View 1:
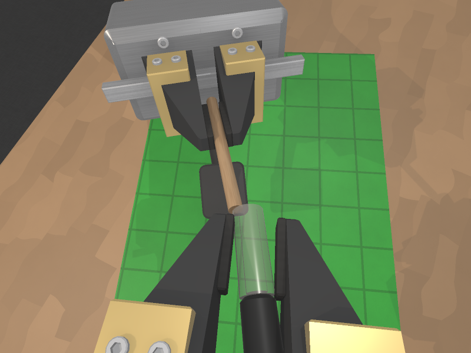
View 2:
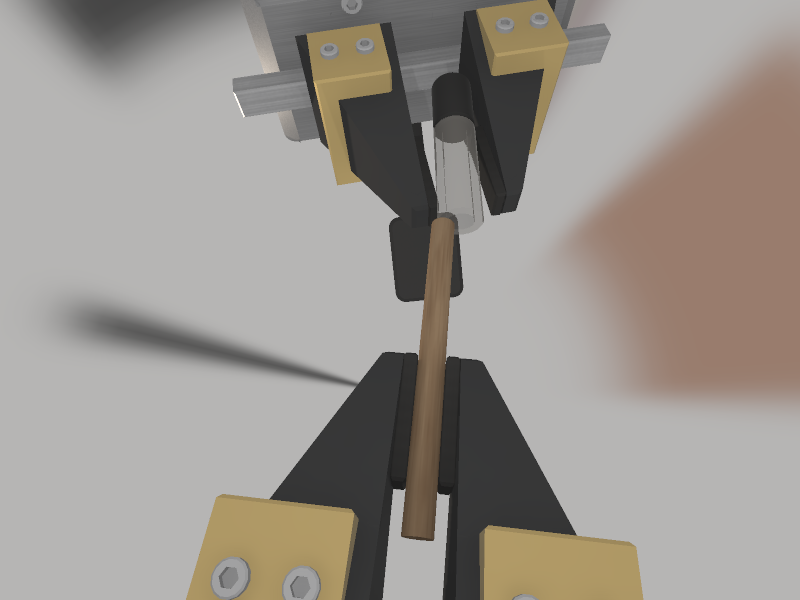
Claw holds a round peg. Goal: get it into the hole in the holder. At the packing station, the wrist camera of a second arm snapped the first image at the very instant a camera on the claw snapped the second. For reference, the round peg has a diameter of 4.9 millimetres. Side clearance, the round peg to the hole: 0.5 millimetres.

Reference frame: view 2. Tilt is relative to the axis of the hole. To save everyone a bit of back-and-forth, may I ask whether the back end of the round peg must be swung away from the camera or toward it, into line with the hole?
Away
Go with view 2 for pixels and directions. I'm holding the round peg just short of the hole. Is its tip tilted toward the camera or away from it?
Away from the camera.
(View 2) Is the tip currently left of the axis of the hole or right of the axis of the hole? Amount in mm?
3.8 mm left
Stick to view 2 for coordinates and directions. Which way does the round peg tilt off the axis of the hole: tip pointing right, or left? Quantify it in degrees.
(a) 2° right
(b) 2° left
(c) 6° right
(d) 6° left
c
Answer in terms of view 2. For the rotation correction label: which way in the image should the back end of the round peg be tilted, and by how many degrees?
Right, 6°
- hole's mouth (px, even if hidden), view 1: [247, 210]
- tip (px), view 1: [235, 209]
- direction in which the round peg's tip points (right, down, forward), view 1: [0.18, 0.76, -0.63]
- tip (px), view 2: [443, 225]
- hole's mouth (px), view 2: [460, 221]
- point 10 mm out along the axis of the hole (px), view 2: [463, 262]
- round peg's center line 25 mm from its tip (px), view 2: [434, 327]
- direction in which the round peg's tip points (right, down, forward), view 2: [0.11, -0.85, 0.52]
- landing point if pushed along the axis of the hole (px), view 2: [442, 222]
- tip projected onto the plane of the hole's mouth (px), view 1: [235, 211]
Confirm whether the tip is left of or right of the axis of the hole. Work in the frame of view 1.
left
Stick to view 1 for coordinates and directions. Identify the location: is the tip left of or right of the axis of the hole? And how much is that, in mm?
3.8 mm left
